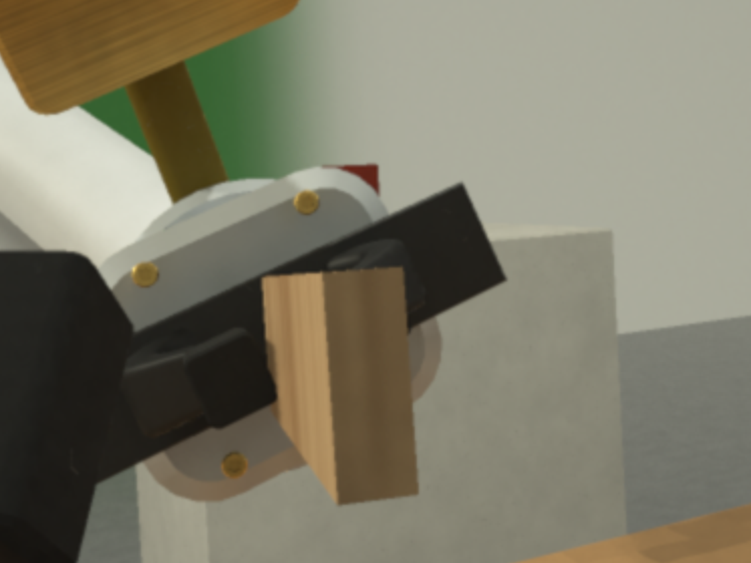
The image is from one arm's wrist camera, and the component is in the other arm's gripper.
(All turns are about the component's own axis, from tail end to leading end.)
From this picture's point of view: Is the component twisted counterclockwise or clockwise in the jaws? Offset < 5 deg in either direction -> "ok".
Clockwise
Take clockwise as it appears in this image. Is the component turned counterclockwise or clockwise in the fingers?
Clockwise
